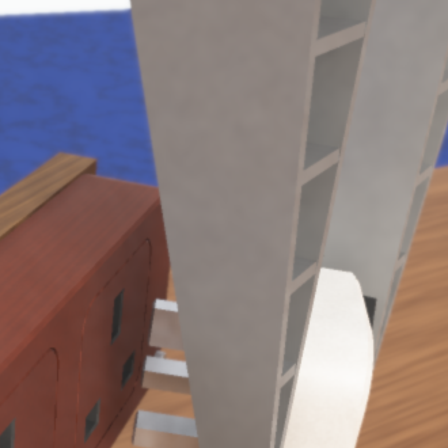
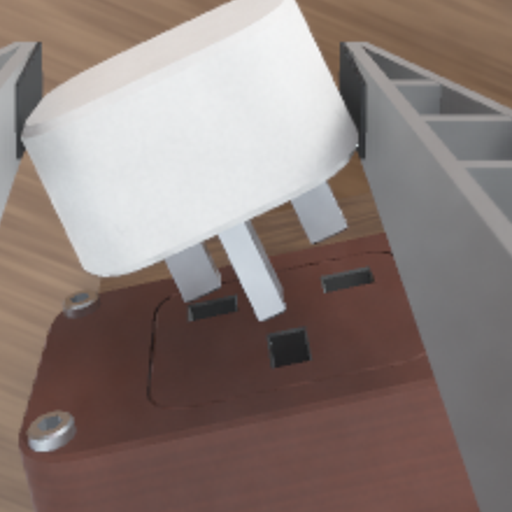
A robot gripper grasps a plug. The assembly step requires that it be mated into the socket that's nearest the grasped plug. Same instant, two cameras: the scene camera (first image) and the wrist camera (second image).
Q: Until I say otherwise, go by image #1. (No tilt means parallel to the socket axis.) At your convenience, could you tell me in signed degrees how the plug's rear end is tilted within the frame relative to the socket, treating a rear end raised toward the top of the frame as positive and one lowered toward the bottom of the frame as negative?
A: +3°
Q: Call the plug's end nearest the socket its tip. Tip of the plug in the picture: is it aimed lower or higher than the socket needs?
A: lower
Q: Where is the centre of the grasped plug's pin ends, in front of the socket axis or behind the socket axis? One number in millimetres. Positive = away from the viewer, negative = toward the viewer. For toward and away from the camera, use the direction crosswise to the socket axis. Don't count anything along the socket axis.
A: 0.9
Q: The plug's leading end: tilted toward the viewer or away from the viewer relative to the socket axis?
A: Toward
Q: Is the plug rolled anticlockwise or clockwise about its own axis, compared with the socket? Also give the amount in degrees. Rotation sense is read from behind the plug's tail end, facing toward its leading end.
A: 0°
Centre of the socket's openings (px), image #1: (114, 351)
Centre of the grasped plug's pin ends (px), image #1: (144, 356)
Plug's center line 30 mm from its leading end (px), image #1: (297, 380)
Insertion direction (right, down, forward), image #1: [-0.96, -0.21, 0.21]
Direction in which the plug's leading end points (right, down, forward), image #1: [-0.99, -0.16, -0.02]
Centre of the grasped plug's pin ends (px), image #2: (270, 286)
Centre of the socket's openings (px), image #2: (284, 322)
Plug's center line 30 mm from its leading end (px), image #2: (184, 107)
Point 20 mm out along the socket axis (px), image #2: (256, 195)
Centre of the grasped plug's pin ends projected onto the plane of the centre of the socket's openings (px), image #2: (278, 323)
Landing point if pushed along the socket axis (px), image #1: (116, 349)
